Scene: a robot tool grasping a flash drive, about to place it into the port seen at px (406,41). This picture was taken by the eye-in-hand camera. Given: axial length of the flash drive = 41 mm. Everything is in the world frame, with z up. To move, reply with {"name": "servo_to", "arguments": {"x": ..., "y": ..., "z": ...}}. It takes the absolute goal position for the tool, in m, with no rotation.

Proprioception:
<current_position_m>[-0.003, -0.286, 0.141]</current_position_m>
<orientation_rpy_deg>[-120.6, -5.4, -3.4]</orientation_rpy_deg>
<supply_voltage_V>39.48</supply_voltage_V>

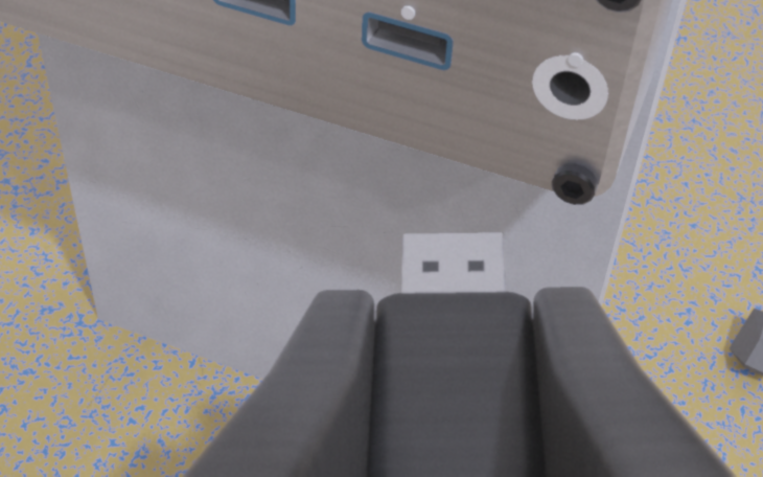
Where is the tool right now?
[-0.003, -0.286, 0.141]

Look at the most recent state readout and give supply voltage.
39.48 V

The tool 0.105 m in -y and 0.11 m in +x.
{"name": "servo_to", "arguments": {"x": 0.107, "y": -0.391, "z": 0.141}}
